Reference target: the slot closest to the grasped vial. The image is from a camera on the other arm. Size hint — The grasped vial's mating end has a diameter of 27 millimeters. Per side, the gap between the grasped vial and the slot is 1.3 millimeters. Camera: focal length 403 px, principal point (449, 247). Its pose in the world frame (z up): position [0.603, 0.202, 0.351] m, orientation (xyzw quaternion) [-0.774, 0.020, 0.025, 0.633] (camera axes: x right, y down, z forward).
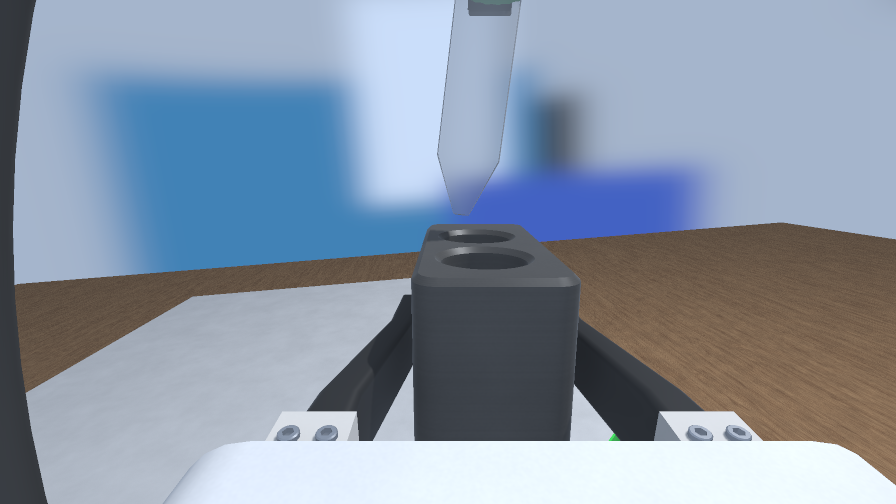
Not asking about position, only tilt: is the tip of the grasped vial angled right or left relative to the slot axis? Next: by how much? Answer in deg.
left, 7°
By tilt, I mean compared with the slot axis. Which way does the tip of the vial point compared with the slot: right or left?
Left
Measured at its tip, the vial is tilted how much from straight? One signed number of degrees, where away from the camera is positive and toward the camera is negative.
-4°
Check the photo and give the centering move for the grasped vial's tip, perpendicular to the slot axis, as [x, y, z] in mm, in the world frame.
[6.7, -3.5, -0.5]
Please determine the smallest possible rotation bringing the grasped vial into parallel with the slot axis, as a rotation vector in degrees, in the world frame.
[4, -7, 0]
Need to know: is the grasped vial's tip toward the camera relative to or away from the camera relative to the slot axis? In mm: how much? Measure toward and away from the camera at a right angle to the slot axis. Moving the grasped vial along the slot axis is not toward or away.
Can't tell exactly from this view: probably between 1.0 mm toward and 10.0 mm away. A closer look or another angle would help.
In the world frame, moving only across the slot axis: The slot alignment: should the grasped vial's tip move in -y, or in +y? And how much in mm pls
Unclear from this view: somewhere between 11.0 mm -y and 1.0 mm -y. I'd look again from closer, or from another side.
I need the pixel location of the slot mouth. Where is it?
(476, 235)
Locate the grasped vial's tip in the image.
(461, 214)
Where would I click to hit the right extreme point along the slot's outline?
(510, 235)
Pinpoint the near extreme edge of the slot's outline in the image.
(477, 242)
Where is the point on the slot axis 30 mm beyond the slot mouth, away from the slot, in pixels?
(477, 165)
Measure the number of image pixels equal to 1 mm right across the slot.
2.3
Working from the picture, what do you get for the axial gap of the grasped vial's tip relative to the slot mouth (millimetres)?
8.7 mm
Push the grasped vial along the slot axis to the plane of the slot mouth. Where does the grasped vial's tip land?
(460, 234)
